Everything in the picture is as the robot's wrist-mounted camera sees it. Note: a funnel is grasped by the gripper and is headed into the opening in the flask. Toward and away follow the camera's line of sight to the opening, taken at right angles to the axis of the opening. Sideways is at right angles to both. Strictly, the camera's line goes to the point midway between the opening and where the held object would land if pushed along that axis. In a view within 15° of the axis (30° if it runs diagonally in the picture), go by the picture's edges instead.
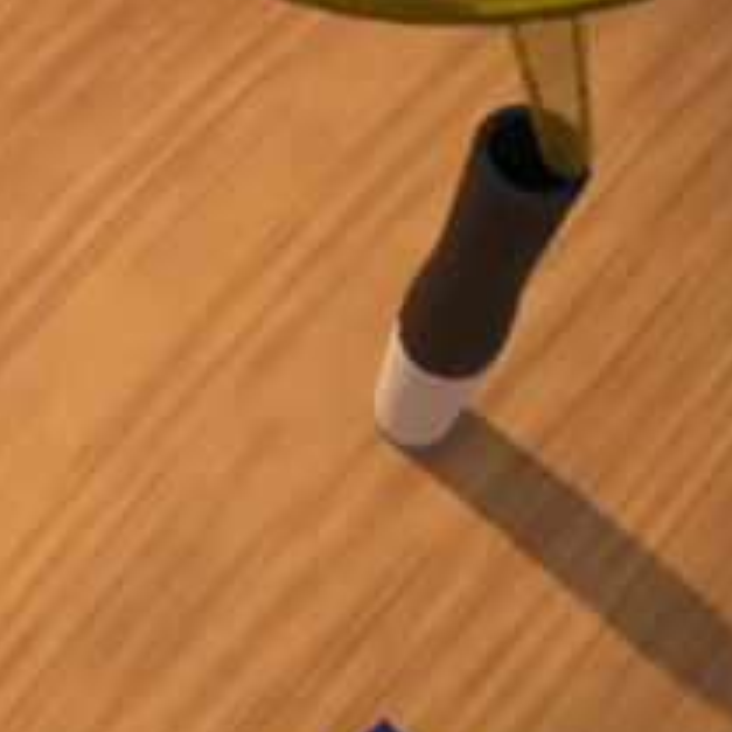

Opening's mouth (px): (533, 152)
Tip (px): (568, 153)
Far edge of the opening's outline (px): (551, 119)
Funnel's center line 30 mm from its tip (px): (547, 35)
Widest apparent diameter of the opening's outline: 96 px
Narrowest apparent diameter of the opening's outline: 77 px
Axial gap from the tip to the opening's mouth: 2.8 mm
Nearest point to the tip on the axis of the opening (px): (539, 141)
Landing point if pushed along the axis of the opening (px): (563, 164)
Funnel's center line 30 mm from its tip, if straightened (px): (647, 10)
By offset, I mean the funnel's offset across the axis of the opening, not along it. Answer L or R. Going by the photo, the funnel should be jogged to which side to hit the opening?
L
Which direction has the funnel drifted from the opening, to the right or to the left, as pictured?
It has drifted to the right.
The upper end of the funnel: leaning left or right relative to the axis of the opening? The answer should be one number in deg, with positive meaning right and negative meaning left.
-14
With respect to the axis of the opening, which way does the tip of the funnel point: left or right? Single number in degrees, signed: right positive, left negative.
14
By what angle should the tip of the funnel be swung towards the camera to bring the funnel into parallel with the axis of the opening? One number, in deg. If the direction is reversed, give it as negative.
14
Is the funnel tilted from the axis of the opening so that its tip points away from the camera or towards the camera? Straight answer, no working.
Away
